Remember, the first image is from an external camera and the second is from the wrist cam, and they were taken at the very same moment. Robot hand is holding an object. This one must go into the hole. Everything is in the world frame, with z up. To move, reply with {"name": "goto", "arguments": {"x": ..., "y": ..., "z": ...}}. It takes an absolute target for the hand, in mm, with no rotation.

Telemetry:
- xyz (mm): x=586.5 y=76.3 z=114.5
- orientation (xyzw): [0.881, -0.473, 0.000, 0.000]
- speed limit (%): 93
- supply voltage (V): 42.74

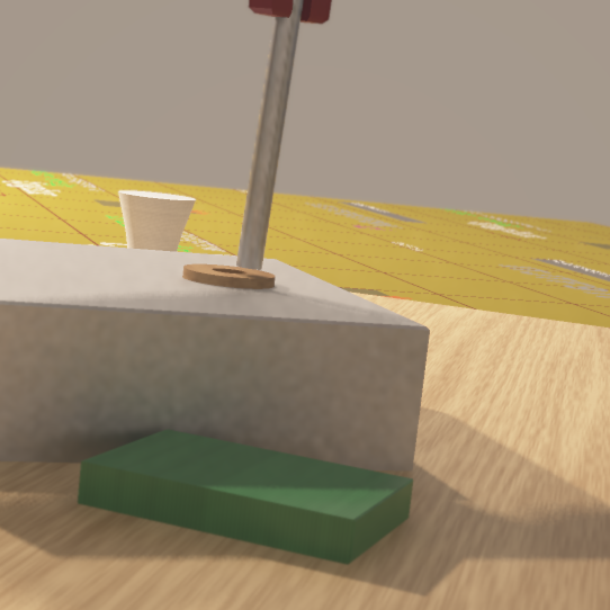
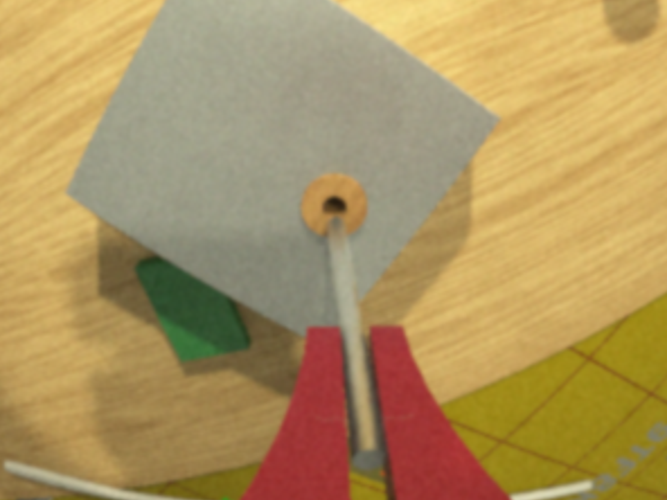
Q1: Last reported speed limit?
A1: 93%
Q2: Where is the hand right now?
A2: x=586.5 y=76.3 z=114.5
